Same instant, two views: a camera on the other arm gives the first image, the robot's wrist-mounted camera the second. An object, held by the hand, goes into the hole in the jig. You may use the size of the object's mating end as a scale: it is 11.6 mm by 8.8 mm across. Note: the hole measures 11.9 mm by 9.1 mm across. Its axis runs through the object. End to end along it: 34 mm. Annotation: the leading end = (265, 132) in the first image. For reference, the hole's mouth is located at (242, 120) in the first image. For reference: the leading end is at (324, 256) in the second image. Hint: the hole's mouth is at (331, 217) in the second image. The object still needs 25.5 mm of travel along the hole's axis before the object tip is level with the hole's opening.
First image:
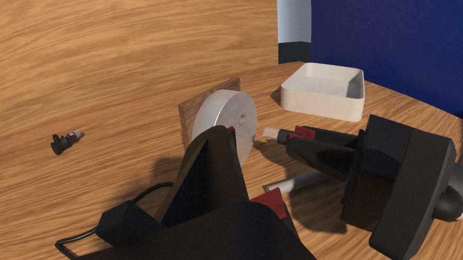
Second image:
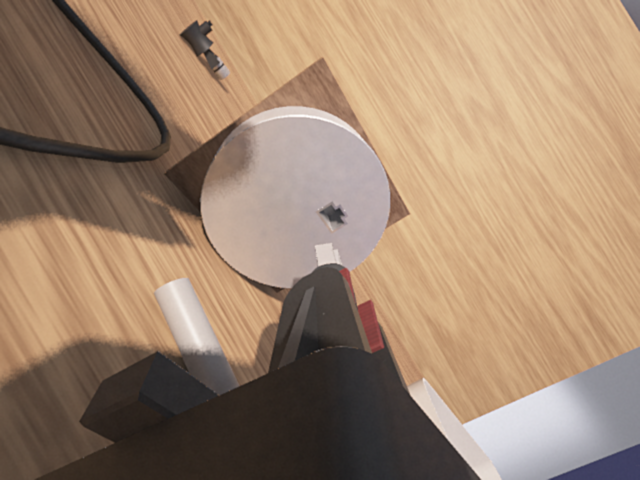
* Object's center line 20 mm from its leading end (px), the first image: (284, 137)
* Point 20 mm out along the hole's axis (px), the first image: (260, 124)
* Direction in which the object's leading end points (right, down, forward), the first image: [-0.84, -0.21, 0.50]
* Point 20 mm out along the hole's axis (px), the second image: (338, 239)
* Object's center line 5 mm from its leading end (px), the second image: (326, 262)
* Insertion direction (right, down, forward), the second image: [-0.10, -0.50, 0.86]
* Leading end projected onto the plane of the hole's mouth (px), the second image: (318, 226)
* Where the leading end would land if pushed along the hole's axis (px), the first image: (242, 127)
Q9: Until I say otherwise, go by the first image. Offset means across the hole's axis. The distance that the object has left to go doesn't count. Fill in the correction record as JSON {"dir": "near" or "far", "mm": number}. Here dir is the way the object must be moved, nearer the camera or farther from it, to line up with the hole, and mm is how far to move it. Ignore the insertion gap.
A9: {"dir": "near", "mm": 4.1}
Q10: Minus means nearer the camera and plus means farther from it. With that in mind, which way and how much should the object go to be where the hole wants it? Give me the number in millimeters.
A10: -4.1 mm
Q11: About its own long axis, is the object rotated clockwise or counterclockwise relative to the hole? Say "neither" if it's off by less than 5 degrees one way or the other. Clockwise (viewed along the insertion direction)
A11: Clockwise
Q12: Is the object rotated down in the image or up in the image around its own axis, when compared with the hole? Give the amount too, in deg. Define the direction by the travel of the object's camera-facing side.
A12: Up, 27 degrees
